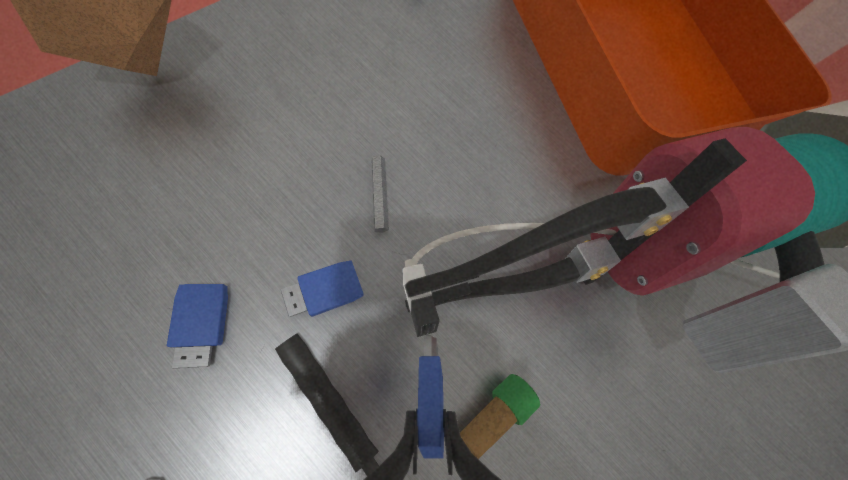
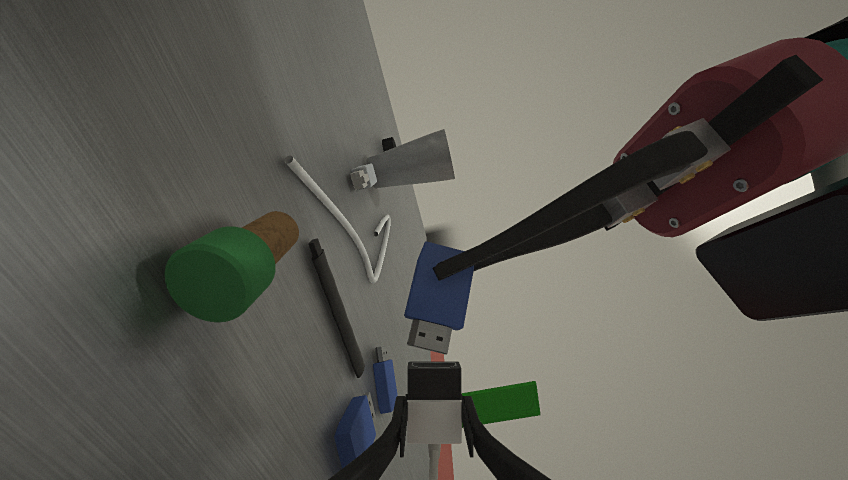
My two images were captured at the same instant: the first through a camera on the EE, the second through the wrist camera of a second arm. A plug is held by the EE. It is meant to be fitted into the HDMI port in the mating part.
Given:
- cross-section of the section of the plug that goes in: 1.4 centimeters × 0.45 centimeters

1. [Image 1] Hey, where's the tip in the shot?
(431, 343)
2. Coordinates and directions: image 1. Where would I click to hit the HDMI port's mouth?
(427, 329)
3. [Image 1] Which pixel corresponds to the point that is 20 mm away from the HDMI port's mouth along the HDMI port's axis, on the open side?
(443, 382)
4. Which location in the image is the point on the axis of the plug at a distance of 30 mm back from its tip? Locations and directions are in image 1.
(431, 429)
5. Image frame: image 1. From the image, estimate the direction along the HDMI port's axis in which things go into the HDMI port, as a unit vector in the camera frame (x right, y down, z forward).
[-0.27, -0.85, 0.45]
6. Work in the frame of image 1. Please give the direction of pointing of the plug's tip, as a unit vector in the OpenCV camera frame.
[0.02, -0.75, 0.66]
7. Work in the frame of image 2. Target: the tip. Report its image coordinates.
(427, 349)
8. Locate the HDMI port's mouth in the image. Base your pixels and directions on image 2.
(433, 365)
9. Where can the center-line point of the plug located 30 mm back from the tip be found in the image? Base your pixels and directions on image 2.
(444, 266)
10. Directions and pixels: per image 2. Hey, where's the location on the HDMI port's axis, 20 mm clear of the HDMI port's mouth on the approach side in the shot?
(433, 305)
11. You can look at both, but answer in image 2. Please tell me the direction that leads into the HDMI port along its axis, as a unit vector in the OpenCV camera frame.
[0.00, 1.00, -0.07]
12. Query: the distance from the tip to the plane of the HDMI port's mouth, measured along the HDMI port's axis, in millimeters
5 mm
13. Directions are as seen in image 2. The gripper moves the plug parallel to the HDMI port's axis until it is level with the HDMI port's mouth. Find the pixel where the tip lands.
(427, 365)
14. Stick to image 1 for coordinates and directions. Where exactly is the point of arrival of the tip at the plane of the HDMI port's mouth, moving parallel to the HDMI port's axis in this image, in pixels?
(427, 330)
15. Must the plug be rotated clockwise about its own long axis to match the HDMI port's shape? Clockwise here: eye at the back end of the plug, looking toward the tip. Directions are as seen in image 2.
yes
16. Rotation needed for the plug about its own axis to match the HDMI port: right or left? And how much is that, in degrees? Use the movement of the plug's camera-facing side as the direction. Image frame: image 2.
left, 6 degrees
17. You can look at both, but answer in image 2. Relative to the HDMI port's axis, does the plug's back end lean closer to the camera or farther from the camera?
farther
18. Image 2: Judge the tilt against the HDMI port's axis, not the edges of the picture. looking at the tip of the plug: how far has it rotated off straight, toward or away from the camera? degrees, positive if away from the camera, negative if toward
-17°
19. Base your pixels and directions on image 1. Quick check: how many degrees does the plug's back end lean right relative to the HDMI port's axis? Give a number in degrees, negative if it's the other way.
-15
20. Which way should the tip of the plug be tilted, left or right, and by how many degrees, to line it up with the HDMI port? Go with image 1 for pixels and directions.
Left, 15 degrees
